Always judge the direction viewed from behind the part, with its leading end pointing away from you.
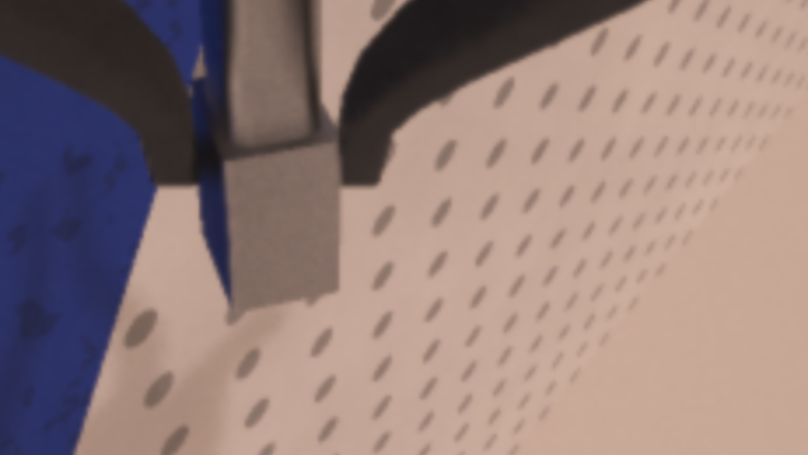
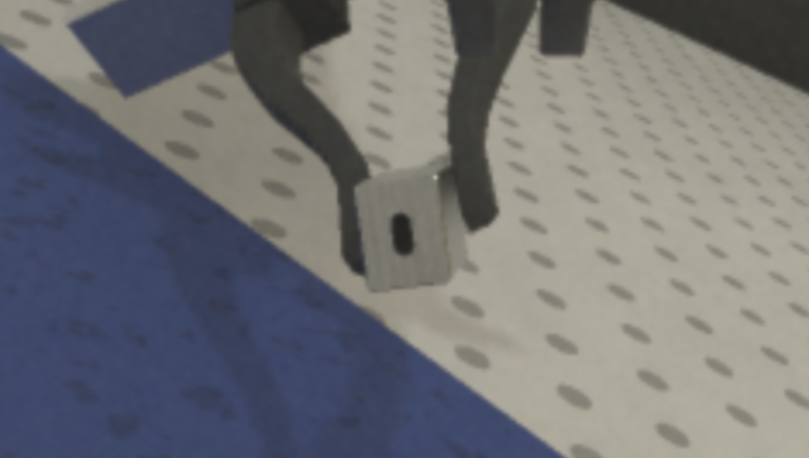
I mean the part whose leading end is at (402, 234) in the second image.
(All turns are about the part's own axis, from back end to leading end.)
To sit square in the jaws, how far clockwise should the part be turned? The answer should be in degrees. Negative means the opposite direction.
15
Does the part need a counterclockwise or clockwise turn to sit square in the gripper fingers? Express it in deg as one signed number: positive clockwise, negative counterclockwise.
15
